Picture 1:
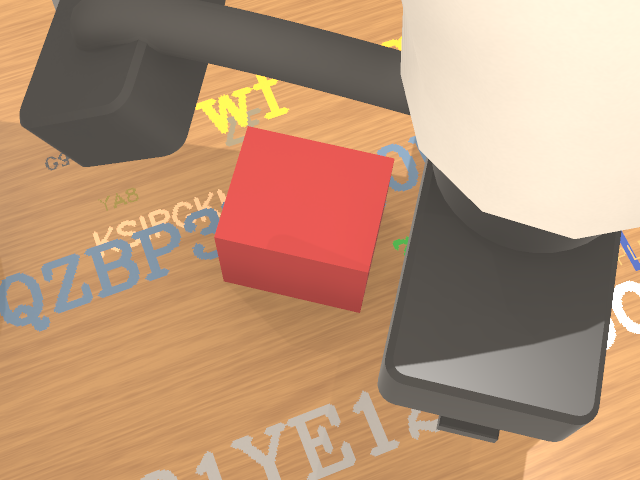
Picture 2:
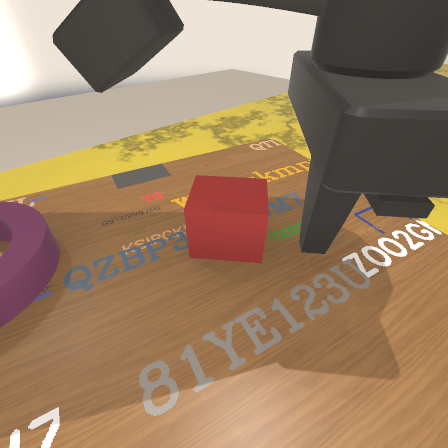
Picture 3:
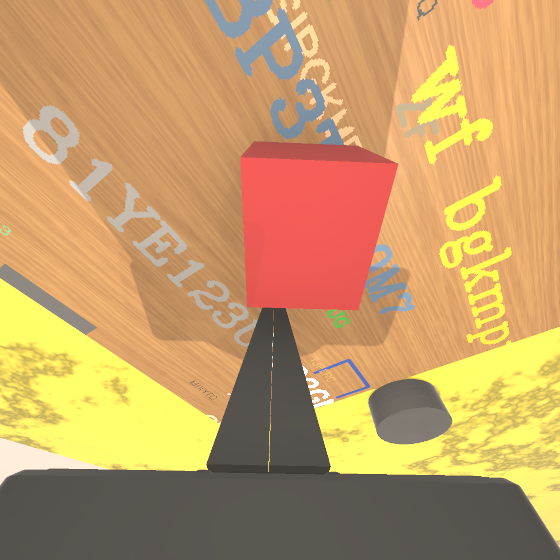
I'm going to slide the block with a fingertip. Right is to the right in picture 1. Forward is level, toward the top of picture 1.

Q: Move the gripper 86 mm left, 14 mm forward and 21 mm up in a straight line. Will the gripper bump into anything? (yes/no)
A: yes
